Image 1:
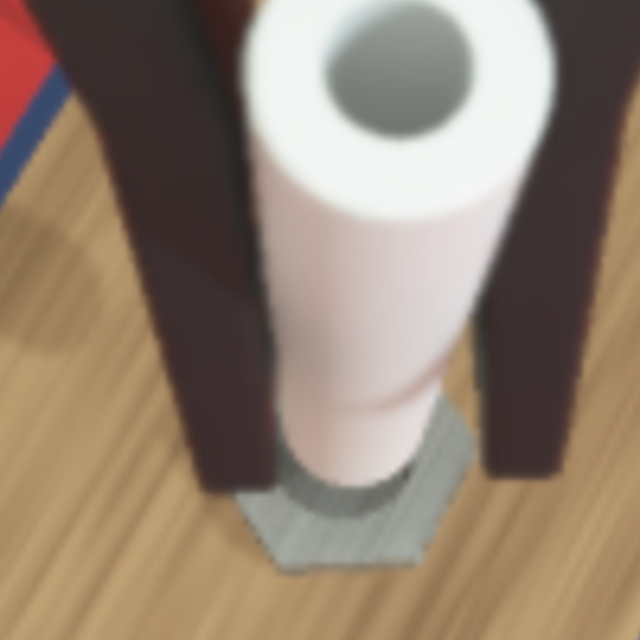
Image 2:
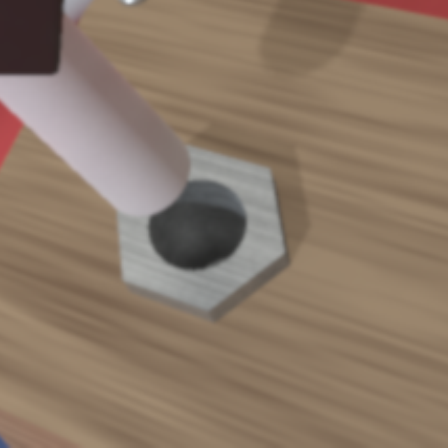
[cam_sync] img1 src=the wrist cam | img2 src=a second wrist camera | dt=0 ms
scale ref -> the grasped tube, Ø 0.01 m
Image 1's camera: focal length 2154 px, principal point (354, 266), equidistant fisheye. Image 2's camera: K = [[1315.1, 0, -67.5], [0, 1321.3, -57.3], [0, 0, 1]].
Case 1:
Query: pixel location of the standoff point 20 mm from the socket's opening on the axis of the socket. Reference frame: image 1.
(333, 366)
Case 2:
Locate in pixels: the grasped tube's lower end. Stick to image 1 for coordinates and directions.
(353, 416)
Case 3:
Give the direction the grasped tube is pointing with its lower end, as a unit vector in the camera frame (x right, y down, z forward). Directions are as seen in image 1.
[-0.02, 0.20, 0.98]
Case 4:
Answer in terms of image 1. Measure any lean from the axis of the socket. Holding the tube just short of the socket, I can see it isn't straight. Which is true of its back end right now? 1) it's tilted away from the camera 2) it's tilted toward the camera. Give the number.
2
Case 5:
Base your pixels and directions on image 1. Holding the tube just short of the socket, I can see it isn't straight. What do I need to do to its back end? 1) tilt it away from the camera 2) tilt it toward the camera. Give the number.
1
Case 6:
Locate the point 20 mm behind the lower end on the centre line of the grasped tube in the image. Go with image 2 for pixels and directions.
(57, 82)
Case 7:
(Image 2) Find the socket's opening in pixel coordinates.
(196, 224)
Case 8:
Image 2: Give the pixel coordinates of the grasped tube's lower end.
(146, 171)
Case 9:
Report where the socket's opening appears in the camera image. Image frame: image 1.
(342, 448)
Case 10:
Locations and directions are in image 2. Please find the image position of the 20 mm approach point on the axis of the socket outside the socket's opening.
(150, 132)
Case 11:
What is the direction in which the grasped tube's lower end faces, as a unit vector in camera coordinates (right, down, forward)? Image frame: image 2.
[0.53, 0.54, 0.66]
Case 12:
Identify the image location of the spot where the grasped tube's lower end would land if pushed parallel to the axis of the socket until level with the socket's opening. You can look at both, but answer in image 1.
(357, 472)
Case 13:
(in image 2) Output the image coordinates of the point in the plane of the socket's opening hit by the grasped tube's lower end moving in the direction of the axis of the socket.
(180, 236)
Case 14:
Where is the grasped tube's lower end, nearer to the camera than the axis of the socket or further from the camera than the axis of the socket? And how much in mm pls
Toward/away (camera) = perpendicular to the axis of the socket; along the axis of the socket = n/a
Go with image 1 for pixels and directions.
Nearer, 2 mm
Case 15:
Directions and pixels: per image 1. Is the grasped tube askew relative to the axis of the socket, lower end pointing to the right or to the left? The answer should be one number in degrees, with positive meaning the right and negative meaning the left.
-2
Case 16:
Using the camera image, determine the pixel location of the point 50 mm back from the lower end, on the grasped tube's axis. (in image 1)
(371, 274)
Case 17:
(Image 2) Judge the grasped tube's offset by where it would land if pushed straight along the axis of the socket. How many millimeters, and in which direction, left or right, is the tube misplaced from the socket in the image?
2 mm, left
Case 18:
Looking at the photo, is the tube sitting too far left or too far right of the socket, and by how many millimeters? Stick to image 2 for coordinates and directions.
Too far left, 2 mm
